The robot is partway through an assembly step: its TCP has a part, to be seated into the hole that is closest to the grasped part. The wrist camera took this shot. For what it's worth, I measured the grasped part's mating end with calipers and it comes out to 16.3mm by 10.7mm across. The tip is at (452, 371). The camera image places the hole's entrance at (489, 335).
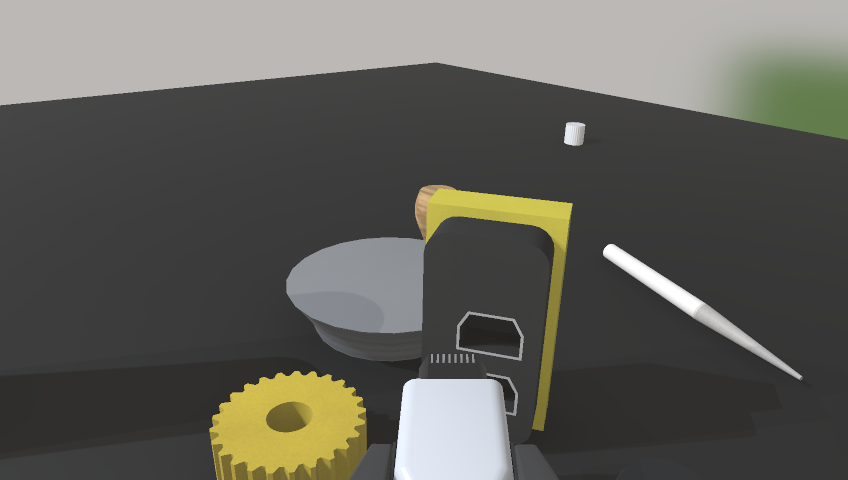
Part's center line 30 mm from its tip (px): (453, 462)
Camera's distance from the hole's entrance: 16.9 cm
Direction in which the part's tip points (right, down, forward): [0.04, -0.42, 0.91]
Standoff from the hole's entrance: 18.7 mm
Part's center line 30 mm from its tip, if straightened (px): (416, 455)
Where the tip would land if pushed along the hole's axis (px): (469, 331)
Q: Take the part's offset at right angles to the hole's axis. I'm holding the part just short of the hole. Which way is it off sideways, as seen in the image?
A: Left.
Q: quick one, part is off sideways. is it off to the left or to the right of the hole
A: to the left
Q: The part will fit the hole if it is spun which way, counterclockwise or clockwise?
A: clockwise
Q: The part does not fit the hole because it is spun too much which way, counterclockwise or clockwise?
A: counterclockwise
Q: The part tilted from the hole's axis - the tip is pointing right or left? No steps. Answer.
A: Left
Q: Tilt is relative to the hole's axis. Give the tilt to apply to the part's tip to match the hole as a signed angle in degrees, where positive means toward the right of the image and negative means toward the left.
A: +14°
